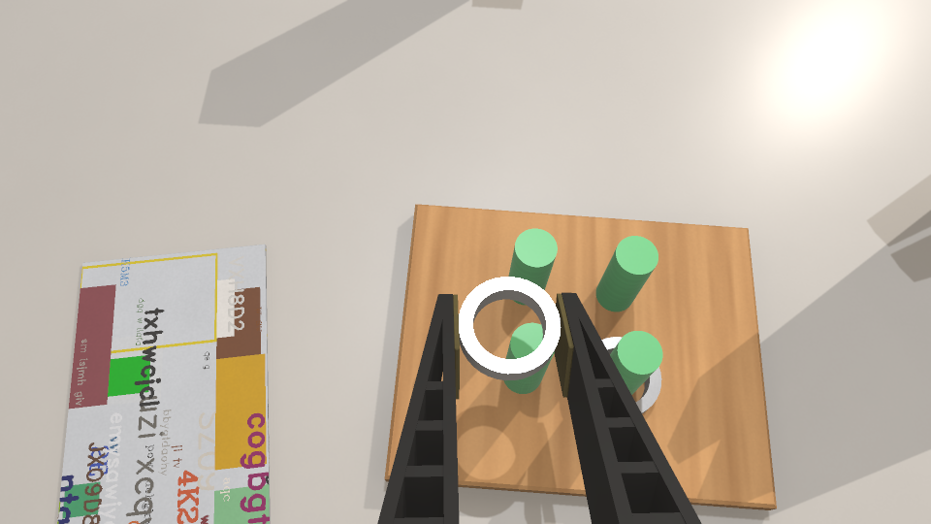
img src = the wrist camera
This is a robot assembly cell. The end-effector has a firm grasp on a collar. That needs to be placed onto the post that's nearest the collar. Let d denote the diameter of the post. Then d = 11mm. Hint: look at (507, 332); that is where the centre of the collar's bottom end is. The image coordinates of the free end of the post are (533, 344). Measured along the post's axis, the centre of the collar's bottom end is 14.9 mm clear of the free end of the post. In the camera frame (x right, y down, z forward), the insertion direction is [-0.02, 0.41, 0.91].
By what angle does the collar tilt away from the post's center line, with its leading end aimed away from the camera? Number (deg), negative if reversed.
0

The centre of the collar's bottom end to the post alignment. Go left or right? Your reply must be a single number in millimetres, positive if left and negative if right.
-6.4

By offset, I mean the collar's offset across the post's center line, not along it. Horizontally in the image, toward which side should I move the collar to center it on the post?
The right.

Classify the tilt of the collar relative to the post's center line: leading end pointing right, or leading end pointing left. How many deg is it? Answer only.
0 deg

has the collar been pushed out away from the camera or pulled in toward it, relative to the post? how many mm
pulled in toward the camera, 4.2 mm

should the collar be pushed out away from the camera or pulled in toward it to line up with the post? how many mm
pushed out away from the camera, 4.2 mm
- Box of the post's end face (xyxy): [510, 322, 555, 366]
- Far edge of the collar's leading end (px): (520, 288)
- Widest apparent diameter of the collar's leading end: 99 px
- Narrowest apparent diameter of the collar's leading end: 93 px
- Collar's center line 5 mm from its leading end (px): (509, 325)
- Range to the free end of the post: 17.7 cm
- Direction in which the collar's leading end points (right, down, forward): [-0.02, 0.41, 0.91]
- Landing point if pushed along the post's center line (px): (502, 352)
